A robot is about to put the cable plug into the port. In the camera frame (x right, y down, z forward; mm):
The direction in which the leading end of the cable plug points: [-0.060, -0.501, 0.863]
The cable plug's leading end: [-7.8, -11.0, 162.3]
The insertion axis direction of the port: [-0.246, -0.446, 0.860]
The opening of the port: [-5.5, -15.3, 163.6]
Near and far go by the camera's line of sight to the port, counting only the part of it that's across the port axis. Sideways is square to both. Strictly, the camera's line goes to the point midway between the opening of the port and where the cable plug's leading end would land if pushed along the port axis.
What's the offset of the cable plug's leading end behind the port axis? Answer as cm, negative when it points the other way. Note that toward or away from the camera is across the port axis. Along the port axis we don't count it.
0.2

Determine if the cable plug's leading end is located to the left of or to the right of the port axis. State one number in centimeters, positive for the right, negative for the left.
-0.4

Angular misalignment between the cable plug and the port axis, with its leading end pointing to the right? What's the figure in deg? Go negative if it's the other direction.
11
